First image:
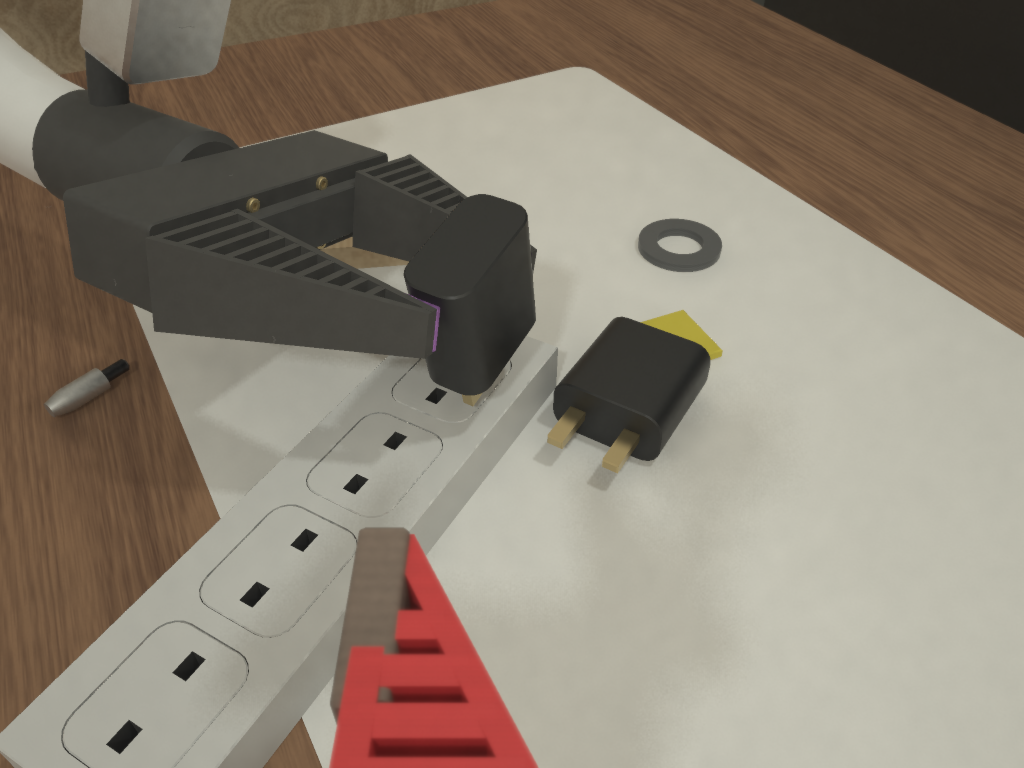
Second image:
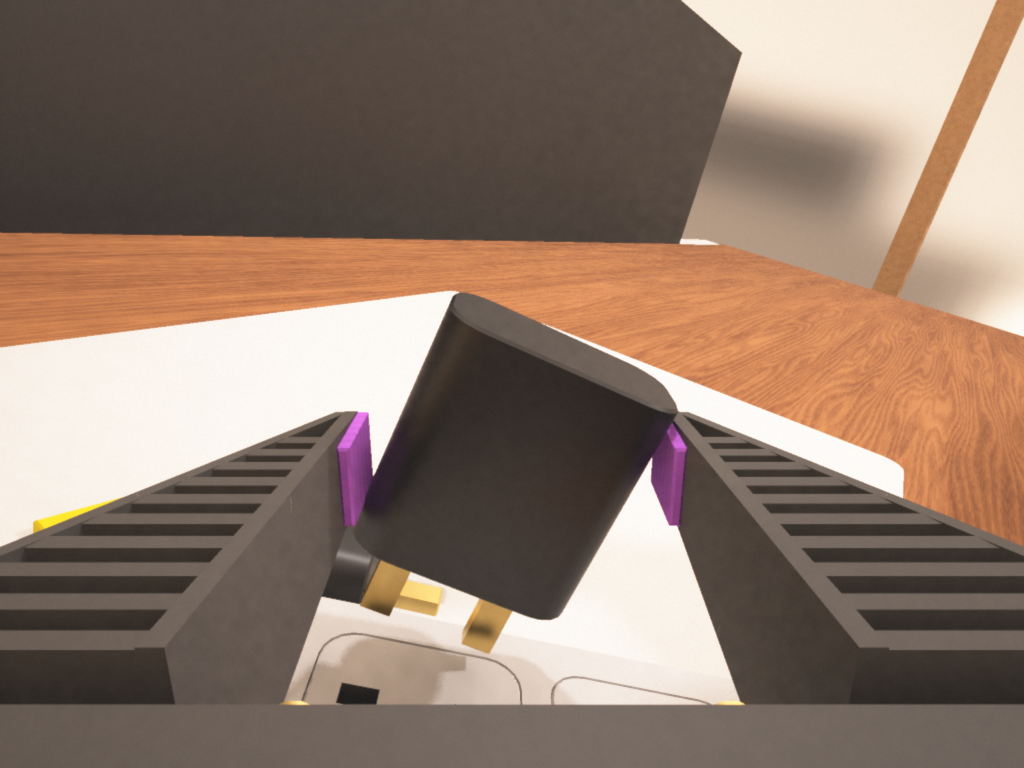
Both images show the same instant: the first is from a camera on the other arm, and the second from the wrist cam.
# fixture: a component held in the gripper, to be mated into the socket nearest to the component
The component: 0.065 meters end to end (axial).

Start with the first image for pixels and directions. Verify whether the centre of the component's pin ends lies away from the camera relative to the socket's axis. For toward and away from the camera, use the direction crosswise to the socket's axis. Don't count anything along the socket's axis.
no

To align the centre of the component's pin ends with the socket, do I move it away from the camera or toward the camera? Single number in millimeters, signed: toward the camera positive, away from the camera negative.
-7.3
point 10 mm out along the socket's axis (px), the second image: [426, 665]
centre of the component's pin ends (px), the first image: [488, 376]
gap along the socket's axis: 6.4 mm
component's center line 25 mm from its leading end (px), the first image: [481, 331]
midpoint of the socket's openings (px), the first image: [452, 377]
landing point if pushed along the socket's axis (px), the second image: [419, 650]
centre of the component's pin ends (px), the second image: [425, 625]
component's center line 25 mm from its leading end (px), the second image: [474, 528]

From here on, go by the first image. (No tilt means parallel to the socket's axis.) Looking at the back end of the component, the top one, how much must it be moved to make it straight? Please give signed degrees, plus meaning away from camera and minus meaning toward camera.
+9.6°
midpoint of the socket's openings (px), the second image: [415, 707]
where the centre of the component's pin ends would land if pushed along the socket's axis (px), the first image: [489, 389]
